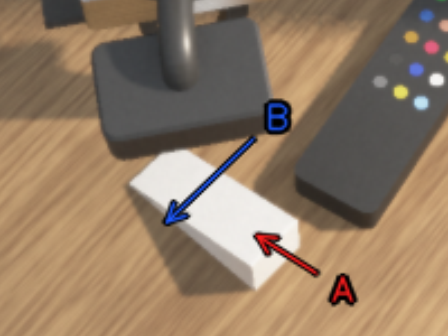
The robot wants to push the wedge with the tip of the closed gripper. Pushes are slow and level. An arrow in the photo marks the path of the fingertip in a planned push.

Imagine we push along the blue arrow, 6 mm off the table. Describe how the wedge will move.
It slides, and turns counterclockwise by about 50° (seen from above).
